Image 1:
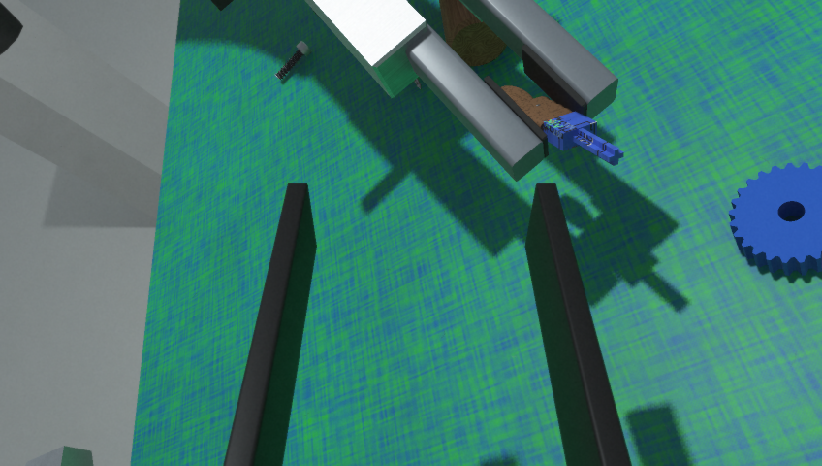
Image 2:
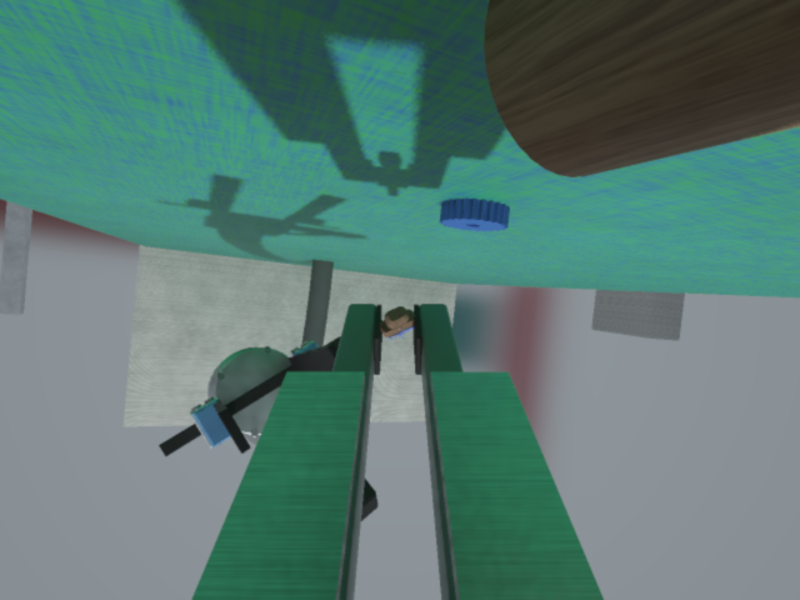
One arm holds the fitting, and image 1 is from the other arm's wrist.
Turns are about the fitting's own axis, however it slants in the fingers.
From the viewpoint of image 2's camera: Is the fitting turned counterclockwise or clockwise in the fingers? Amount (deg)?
counterclockwise, 25 deg
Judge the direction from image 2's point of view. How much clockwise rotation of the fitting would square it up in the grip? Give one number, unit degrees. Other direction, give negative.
25
